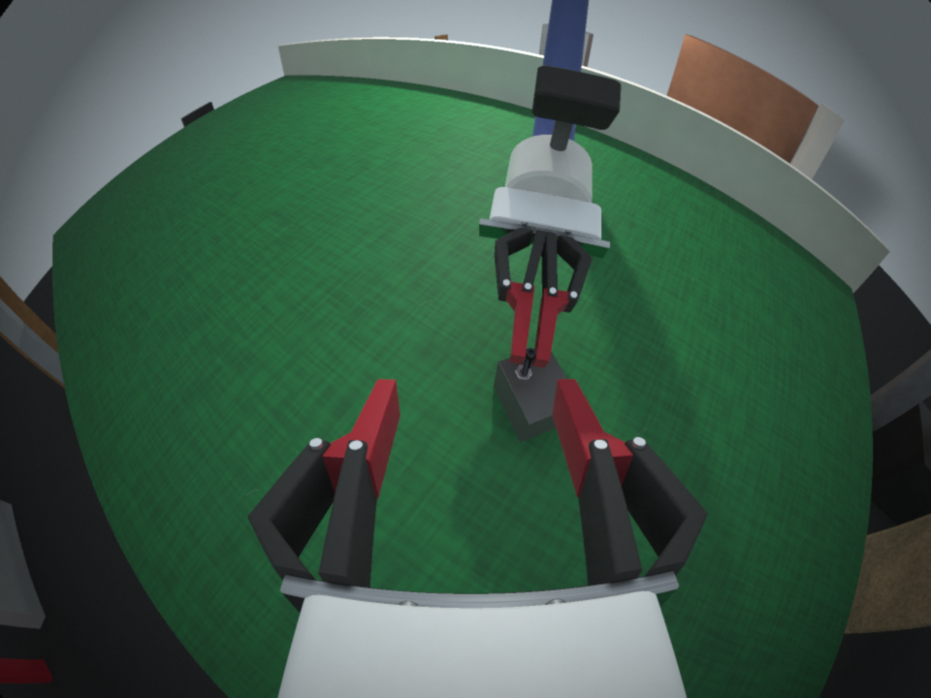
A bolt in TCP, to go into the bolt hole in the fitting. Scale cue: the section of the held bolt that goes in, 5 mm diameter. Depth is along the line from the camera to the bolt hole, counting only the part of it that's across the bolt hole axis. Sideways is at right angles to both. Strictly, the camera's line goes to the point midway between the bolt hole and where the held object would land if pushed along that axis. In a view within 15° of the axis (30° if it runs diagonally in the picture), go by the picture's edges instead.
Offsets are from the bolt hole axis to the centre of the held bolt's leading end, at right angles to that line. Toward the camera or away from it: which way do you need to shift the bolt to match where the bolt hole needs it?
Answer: Away
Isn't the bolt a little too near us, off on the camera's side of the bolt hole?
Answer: Yes
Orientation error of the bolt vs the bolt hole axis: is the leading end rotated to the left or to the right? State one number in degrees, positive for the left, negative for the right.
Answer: 0
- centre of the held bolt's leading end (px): (524, 373)
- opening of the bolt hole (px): (524, 371)
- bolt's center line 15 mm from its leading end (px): (527, 363)
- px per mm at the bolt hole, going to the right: 1.3
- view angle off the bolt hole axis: 30°
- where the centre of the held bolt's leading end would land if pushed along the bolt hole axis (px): (523, 374)
